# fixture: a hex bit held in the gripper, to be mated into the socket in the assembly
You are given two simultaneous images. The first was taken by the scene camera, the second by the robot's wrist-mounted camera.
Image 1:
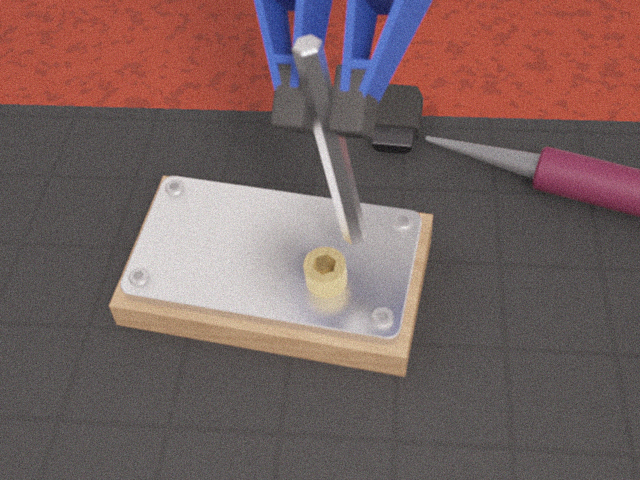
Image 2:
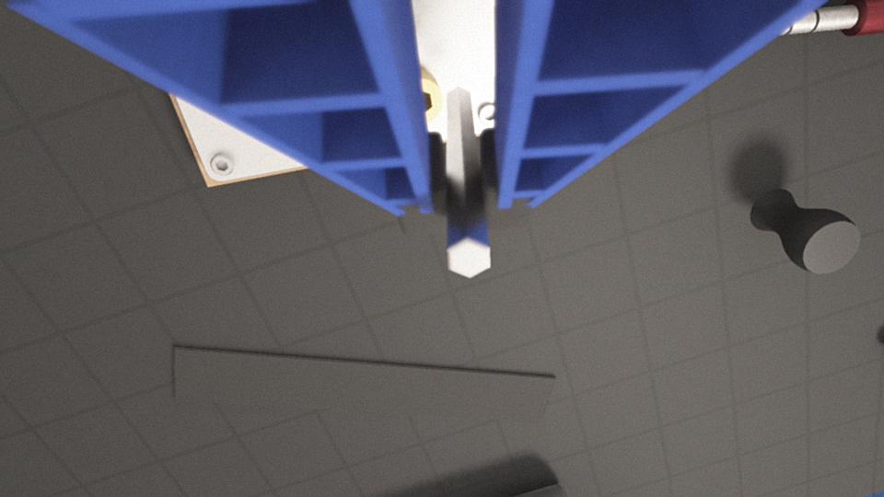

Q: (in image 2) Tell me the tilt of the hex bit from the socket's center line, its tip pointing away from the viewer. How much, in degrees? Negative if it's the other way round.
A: 3
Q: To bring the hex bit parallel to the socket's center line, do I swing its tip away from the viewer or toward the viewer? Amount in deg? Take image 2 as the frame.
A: Toward, 3°
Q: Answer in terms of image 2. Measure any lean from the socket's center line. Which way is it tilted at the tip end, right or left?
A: right
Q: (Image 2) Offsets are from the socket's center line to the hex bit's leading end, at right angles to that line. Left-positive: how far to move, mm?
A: 9.1 mm
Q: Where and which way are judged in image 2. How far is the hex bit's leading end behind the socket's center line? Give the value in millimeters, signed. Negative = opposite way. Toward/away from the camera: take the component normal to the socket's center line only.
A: -1.5
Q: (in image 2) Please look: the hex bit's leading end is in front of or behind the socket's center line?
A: In front
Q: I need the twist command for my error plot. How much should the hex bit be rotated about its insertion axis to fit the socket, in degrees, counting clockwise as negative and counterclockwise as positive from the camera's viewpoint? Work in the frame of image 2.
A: 4°
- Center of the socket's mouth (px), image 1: (324, 264)
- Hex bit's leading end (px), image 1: (355, 236)
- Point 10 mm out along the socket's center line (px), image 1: (322, 245)
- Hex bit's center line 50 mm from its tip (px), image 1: (321, 104)
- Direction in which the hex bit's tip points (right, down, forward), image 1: [0.19, 0.59, 0.78]
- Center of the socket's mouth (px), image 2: (419, 102)
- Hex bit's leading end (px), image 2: (458, 99)
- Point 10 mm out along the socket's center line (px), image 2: (424, 116)
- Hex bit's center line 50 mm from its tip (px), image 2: (465, 200)
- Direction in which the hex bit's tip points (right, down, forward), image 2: [0.00, -0.54, 0.84]
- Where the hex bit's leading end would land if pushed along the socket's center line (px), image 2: (451, 83)
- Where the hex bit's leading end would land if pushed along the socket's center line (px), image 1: (356, 259)
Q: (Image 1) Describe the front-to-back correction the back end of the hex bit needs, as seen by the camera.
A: Leaning toward the camera
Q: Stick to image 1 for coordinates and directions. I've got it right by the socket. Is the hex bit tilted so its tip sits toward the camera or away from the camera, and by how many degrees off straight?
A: Tip toward the camera, 4°
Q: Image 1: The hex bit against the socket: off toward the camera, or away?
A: away
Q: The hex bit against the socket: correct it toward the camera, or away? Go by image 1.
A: toward the camera
